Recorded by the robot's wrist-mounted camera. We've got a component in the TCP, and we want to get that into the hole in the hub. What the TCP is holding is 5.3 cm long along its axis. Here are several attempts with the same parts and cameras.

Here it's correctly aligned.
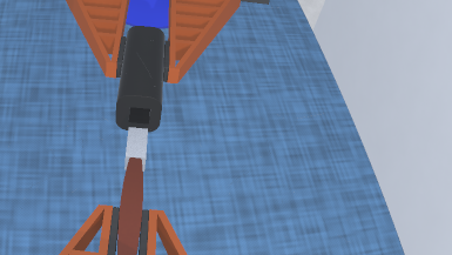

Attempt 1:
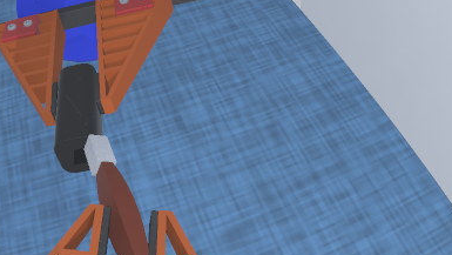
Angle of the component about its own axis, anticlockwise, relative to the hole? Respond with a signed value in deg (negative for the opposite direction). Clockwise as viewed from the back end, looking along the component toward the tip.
-32
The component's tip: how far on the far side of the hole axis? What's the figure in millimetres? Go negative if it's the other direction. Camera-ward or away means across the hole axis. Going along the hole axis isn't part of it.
-8
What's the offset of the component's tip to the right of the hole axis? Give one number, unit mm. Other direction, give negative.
+5
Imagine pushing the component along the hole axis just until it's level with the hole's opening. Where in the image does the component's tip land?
[95, 138]
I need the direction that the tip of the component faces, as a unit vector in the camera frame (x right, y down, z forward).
[-0.31, -0.51, 0.80]
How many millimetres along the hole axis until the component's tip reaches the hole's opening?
2 mm

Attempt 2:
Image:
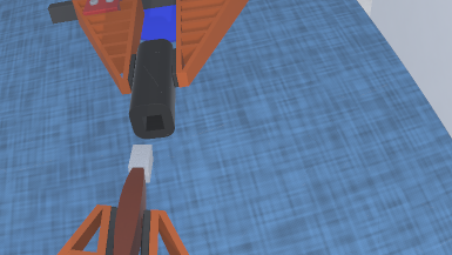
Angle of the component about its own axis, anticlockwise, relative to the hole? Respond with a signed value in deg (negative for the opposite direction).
-6
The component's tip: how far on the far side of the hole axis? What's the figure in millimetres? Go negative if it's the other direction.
-1
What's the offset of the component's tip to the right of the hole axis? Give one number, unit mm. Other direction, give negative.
-3
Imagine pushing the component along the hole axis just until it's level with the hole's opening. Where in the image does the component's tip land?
[146, 119]
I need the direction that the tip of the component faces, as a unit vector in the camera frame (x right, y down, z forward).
[0.08, -0.41, 0.91]
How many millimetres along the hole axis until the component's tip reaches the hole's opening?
15 mm

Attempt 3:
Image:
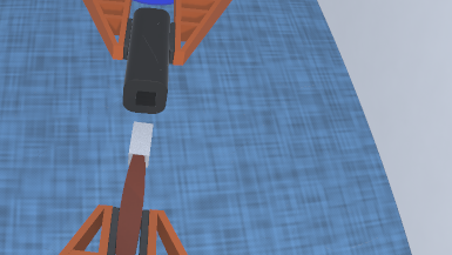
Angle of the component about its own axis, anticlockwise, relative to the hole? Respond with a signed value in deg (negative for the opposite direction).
0
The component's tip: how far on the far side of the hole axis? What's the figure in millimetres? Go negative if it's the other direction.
-3
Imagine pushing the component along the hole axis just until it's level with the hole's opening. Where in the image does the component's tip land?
[145, 92]
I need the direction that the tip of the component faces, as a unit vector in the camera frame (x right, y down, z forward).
[0.09, -0.66, 0.74]
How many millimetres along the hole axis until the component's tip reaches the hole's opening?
16 mm

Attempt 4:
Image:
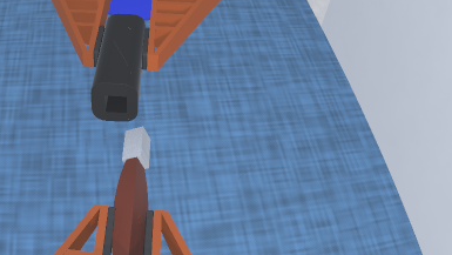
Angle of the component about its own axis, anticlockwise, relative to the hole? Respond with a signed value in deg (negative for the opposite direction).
+24
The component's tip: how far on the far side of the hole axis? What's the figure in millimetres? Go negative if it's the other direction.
+6
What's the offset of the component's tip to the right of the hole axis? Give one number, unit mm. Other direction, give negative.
+8
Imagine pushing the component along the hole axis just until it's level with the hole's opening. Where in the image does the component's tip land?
[139, 121]
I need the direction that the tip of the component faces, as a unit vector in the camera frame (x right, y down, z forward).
[0.04, -0.60, 0.80]
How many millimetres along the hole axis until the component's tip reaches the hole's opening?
6 mm

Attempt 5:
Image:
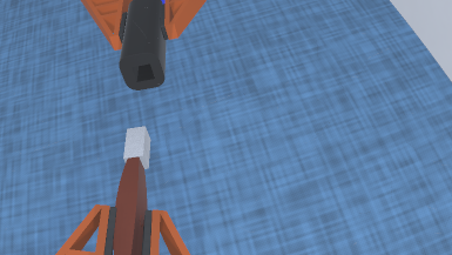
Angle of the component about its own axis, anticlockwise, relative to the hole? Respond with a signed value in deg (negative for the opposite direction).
0
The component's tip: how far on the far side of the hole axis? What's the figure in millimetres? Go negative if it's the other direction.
+1
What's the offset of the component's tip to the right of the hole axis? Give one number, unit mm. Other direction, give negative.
0
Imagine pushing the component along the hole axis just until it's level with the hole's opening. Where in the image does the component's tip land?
[144, 76]
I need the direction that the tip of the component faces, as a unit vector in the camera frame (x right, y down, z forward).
[0.04, -0.61, 0.79]
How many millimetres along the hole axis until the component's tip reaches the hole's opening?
29 mm

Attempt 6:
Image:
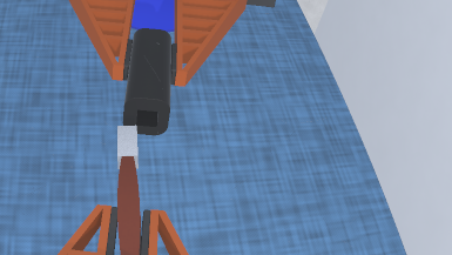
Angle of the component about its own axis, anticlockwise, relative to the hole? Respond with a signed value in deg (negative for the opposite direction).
+5
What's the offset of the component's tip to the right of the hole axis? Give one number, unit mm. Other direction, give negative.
-6
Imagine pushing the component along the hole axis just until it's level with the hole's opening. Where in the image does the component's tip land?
[129, 117]
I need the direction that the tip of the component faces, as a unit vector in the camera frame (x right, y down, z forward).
[-0.05, -0.63, 0.78]
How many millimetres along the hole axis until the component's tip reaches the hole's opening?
7 mm

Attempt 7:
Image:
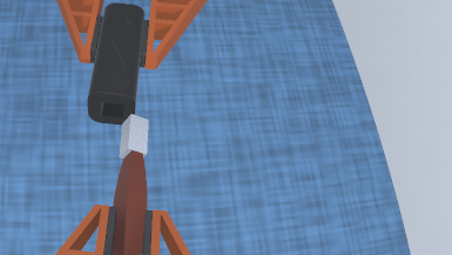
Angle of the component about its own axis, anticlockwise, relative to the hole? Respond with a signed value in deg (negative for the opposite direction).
-24
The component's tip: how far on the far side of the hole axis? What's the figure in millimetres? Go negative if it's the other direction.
-1
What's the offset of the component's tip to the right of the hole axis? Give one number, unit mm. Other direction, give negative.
+7
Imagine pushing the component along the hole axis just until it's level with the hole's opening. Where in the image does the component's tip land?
[136, 111]
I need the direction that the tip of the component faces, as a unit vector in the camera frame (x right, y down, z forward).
[0.03, -0.74, 0.67]
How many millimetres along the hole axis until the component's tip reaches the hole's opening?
4 mm
